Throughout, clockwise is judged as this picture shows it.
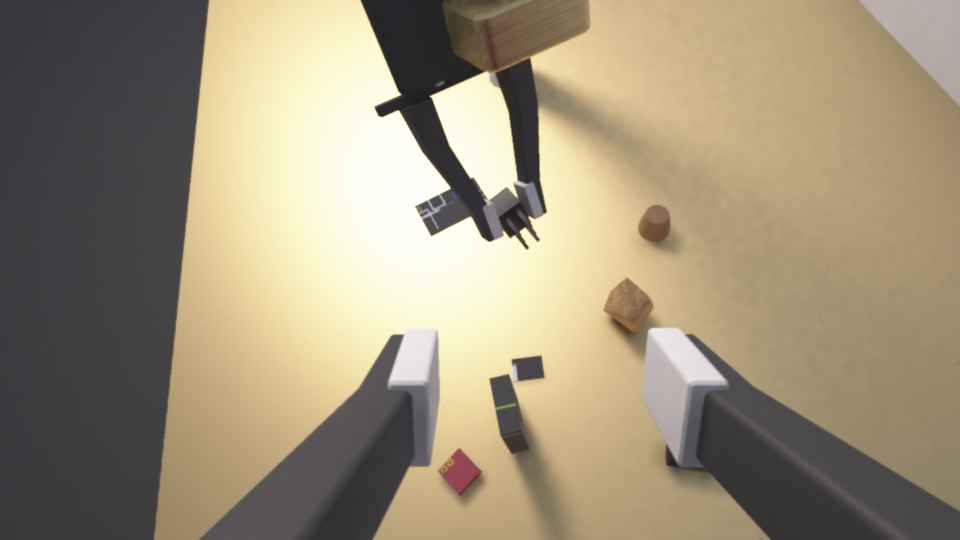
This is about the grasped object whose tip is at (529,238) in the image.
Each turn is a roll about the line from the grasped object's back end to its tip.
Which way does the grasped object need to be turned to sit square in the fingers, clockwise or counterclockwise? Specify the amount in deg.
16.4° clockwise

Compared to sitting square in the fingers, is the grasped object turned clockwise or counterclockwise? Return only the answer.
counterclockwise
